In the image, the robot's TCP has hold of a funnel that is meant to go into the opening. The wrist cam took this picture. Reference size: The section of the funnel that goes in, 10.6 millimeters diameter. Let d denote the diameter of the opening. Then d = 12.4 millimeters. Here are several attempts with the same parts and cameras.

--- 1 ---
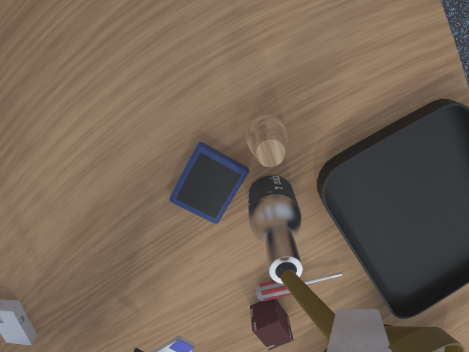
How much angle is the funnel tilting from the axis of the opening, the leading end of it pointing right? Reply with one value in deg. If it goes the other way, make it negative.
-18

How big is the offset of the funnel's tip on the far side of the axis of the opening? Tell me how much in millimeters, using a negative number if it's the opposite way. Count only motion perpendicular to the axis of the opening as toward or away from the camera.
-2.2

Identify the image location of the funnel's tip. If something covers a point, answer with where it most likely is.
[287, 276]

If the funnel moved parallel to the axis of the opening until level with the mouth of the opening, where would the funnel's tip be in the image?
[285, 267]

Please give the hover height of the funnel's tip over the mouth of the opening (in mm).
7.6

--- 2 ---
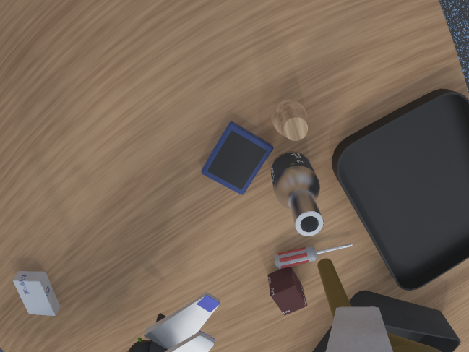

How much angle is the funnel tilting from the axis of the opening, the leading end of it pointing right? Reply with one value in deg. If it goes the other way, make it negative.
0

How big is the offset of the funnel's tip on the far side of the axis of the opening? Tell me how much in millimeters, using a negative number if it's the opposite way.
0.1

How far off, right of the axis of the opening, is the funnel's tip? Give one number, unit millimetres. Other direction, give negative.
0.4

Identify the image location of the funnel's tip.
[324, 264]

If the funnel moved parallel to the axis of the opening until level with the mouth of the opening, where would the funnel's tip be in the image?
[310, 224]

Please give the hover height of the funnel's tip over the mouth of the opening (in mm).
45.2
